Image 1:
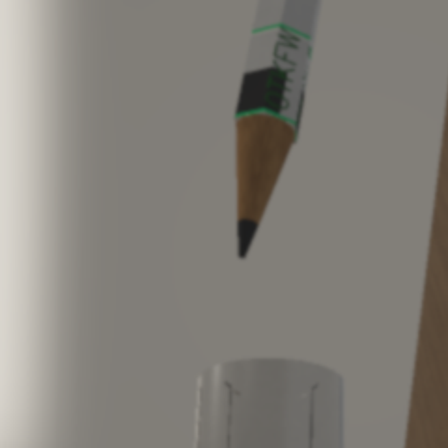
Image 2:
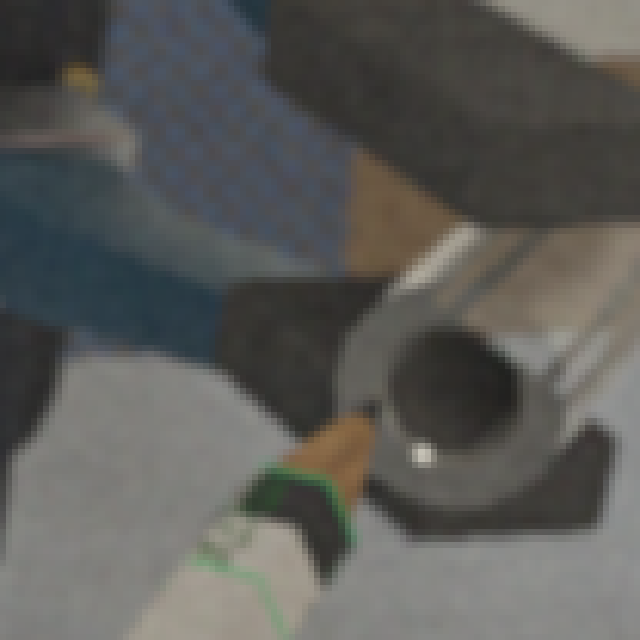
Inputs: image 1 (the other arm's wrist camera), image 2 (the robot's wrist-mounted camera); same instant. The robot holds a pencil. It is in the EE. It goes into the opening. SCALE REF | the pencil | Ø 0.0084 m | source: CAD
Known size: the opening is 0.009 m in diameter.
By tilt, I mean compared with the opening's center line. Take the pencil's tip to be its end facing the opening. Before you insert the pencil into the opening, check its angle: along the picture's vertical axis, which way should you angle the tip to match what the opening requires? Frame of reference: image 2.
Down
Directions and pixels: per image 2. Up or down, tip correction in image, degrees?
Down 8°
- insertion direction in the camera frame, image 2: [0.48, -0.40, 0.78]
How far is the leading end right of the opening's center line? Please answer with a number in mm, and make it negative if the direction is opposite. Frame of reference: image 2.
-0.8
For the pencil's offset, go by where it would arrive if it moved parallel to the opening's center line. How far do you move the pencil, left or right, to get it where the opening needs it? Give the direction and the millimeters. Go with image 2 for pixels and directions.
0.8 mm right
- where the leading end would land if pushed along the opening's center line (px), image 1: [236, 379]
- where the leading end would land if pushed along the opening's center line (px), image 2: [444, 339]
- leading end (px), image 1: [241, 256]
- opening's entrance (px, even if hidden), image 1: [271, 382]
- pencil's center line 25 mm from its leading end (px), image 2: [243, 586]
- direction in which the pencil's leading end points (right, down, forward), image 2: [0.47, -0.51, 0.72]
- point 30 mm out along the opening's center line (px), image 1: [278, 143]
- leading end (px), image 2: [376, 404]
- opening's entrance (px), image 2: [450, 395]
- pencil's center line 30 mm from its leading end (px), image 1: [282, 43]
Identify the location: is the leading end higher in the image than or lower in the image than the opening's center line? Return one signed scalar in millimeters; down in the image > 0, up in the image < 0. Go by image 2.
-3.8
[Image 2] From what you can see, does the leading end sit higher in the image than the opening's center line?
yes
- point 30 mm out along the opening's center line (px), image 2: [304, 542]
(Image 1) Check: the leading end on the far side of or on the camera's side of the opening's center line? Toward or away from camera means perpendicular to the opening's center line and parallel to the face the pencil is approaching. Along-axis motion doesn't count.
camera's side
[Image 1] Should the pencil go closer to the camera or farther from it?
Farther
